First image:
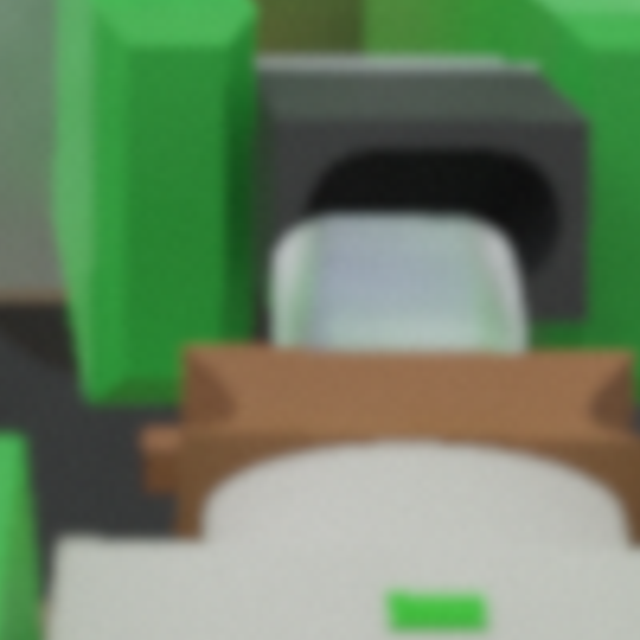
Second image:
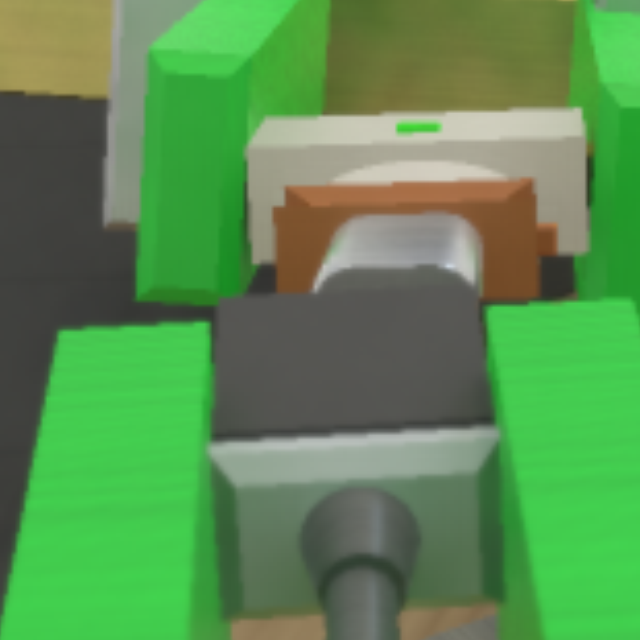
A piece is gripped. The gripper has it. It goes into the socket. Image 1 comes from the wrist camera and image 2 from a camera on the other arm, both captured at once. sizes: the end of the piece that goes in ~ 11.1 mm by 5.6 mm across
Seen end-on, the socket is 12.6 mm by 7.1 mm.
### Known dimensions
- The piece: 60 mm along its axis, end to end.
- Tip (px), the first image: (394, 273)
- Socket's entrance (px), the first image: (433, 221)
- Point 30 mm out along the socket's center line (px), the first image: (514, 334)
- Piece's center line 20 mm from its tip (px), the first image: (407, 436)
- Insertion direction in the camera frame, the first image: [-0.13, -0.18, 0.98]
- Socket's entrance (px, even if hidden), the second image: (350, 365)
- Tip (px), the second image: (394, 306)
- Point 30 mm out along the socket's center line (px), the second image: (341, 202)
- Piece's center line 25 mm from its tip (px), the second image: (409, 238)
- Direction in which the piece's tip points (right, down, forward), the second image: [-0.01, 0.19, -0.98]
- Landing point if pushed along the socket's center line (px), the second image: (400, 372)
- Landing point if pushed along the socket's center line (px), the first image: (369, 234)

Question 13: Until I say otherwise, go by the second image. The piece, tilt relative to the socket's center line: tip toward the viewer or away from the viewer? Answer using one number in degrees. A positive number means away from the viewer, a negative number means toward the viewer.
-10.3

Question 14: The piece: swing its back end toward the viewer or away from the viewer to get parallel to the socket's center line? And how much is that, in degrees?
Toward, 10.3 degrees

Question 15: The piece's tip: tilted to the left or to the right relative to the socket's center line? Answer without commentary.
Left

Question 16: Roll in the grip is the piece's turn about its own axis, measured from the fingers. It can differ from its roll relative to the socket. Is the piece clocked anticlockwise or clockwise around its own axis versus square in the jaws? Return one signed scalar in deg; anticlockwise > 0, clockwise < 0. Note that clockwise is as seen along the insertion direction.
-6.2

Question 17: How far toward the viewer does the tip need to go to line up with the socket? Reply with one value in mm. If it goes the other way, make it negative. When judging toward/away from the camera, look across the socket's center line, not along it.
0.7

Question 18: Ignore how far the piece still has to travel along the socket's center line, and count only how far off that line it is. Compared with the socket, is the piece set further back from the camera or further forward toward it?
Further back

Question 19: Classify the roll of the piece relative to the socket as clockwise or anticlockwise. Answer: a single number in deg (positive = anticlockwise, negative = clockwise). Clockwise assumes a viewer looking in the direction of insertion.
0.2

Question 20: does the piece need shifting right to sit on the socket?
no

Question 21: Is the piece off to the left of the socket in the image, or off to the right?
It's off to the right.

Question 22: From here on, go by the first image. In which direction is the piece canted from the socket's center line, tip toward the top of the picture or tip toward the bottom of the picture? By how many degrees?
Up, 10.0 degrees

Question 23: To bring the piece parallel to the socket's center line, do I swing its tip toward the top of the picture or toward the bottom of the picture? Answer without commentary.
Down
